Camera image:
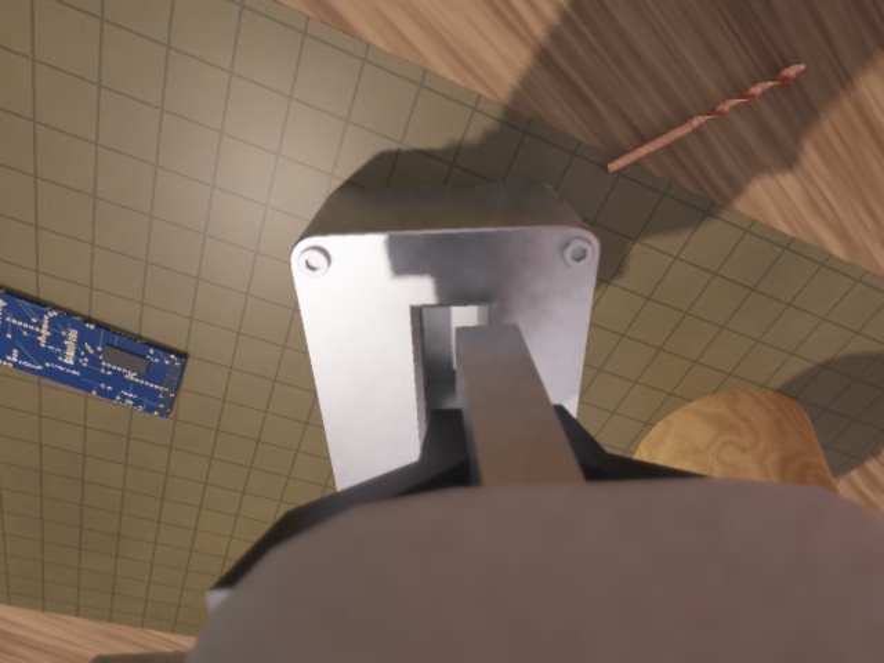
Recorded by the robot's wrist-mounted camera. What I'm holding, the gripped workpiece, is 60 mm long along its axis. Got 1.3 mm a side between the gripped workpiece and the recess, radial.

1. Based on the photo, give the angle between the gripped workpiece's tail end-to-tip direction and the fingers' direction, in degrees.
15 degrees
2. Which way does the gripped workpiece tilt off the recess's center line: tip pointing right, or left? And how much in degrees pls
left, 2 degrees
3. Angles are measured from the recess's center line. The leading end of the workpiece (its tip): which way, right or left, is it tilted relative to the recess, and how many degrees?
Left, 2°
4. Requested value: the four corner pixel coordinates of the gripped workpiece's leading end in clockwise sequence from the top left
(454,325), (516,322), (510,455), (457,458)
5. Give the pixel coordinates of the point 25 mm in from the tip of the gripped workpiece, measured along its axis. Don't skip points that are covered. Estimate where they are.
(503,477)
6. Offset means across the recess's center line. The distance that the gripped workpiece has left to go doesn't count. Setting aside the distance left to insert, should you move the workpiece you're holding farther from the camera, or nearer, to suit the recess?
Farther
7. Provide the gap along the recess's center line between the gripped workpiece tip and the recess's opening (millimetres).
8 mm
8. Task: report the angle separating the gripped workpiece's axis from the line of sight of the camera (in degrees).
37 degrees
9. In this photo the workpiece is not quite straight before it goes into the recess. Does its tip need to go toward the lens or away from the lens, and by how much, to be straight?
Toward the lens, 2°
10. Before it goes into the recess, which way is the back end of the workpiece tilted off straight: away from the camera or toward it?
The back end is tilted 2° toward the camera.
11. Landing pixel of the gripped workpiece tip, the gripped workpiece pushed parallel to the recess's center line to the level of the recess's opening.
(481,374)
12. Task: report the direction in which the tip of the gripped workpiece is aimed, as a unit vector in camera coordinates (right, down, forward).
[-0.06, -0.47, 0.88]
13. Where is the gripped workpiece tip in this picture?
(484,395)
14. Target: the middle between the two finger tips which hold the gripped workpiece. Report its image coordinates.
(497,444)
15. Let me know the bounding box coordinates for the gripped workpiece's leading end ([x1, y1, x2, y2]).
[454, 322, 516, 458]
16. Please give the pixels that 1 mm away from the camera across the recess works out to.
3.3
